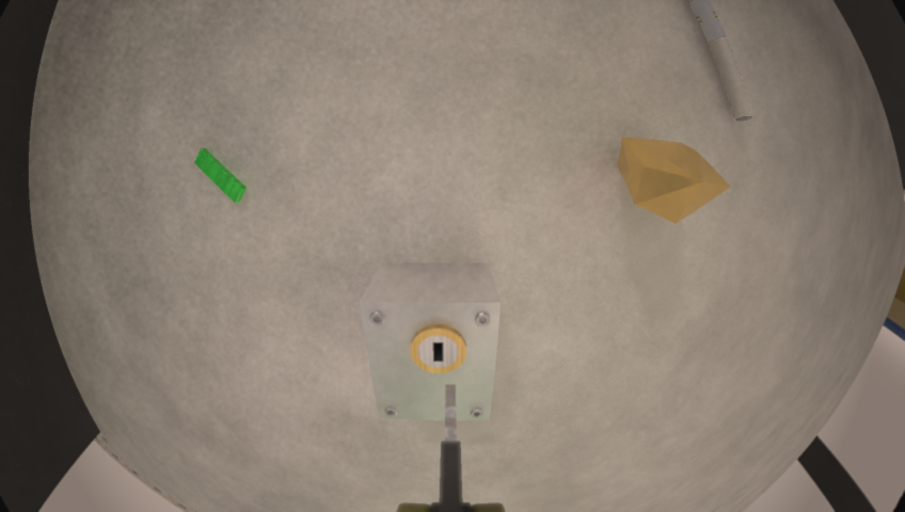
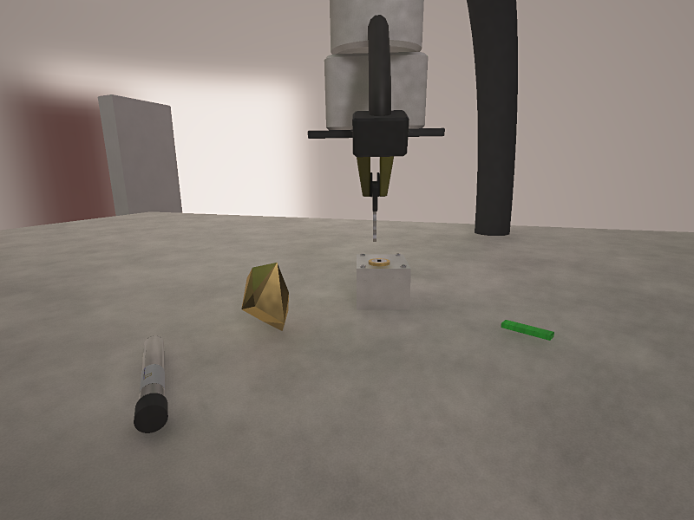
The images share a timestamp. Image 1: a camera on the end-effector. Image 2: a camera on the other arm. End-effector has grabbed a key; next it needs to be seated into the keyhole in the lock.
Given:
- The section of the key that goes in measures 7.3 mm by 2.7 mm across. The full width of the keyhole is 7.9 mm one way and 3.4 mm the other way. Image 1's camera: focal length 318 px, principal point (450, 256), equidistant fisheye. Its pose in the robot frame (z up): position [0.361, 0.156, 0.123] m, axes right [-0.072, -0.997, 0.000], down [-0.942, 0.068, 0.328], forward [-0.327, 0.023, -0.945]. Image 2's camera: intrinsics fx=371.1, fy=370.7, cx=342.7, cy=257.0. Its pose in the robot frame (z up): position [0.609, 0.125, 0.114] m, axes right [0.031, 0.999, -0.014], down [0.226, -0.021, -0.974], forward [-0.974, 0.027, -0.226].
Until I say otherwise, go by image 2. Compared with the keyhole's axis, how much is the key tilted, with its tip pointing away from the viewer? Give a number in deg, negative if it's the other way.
0
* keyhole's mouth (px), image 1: (438, 352)
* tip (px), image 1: (450, 387)
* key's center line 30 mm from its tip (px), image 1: (450, 476)
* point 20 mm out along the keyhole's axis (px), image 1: (435, 394)
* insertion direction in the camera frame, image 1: [0.00, -0.33, 0.94]
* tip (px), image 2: (374, 241)
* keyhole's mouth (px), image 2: (379, 260)
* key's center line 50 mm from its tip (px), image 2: (374, 181)
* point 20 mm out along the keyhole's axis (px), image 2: (379, 238)
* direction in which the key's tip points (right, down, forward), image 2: [0.02, 0.97, 0.22]
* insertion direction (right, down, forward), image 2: [0.01, 0.97, 0.23]
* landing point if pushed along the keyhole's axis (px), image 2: (374, 260)
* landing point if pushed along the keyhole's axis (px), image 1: (450, 352)
